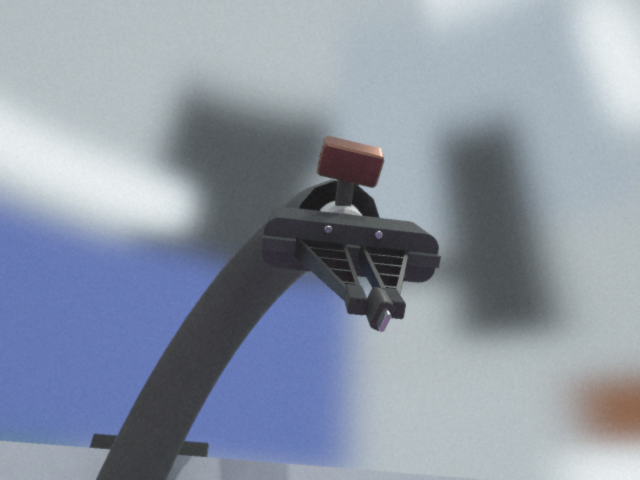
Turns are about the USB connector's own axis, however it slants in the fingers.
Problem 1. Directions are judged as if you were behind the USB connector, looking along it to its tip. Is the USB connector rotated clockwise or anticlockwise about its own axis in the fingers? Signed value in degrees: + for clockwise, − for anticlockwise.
-17
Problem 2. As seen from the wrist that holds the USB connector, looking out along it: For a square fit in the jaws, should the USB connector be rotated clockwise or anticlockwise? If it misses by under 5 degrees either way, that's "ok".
Clockwise
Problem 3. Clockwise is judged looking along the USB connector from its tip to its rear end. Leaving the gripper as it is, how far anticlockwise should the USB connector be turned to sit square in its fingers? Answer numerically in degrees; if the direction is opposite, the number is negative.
+17
